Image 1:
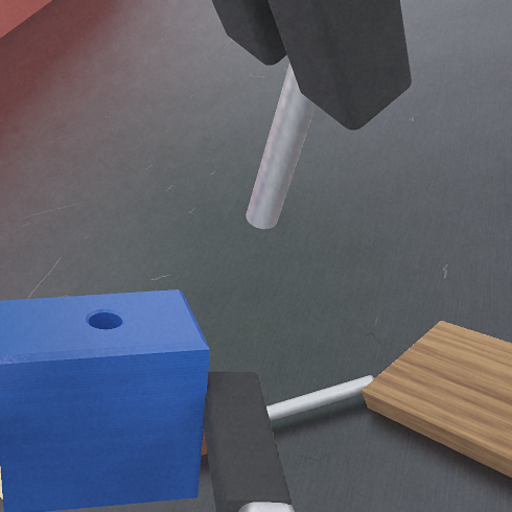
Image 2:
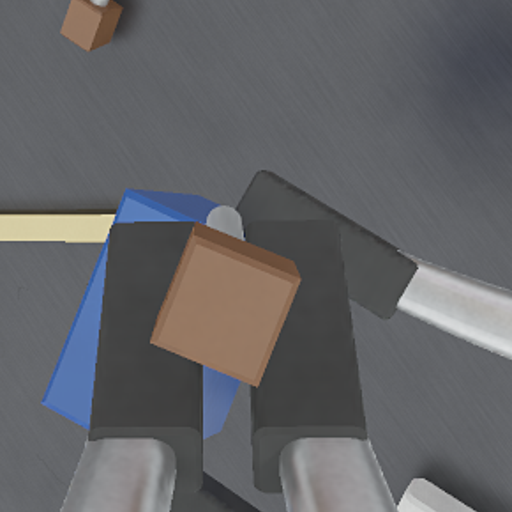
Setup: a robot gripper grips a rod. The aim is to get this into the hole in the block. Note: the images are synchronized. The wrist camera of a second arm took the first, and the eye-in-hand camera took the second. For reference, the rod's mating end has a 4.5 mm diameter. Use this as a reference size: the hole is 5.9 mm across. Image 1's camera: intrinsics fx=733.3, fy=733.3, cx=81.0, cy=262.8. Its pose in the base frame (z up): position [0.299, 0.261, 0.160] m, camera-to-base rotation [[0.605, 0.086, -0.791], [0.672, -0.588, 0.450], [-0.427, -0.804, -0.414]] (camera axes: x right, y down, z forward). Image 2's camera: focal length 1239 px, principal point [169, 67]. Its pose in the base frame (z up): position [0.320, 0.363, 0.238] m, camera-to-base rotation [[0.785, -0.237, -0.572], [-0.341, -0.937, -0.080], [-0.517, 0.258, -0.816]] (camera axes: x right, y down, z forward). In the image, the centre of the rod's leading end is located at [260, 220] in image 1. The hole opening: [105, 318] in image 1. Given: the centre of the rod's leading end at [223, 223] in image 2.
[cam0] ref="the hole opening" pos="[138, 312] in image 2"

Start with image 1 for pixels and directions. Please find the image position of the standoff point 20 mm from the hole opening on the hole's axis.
[106, 212]

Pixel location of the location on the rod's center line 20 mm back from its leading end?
[297, 103]

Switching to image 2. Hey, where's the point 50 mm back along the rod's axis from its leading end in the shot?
[224, 283]

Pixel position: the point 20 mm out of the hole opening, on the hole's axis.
[82, 320]

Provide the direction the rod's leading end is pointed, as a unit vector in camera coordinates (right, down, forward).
[0.04, 0.02, 1.00]

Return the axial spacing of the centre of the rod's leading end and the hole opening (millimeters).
23.8 mm

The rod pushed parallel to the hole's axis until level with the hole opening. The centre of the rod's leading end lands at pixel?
[276, 224]

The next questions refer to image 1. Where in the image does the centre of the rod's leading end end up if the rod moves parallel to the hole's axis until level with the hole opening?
[245, 358]

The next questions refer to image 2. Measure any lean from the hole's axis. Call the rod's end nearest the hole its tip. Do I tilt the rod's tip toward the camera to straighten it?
Yes.

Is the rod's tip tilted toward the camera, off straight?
No.

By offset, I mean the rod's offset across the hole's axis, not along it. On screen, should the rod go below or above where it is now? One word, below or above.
below

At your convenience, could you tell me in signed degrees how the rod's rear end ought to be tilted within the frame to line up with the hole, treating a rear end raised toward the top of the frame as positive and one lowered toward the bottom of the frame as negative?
+8°

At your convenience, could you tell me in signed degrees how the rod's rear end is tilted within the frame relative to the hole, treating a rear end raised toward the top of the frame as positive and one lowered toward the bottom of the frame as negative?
-8°

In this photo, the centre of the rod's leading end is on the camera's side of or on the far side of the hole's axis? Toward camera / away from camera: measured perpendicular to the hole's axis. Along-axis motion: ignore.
Camera's side

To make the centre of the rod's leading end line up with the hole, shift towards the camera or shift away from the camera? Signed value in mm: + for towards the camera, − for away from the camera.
-22.5

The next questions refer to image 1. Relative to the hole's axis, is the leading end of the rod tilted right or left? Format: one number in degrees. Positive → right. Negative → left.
-6

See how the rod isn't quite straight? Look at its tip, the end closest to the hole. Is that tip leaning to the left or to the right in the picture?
Left
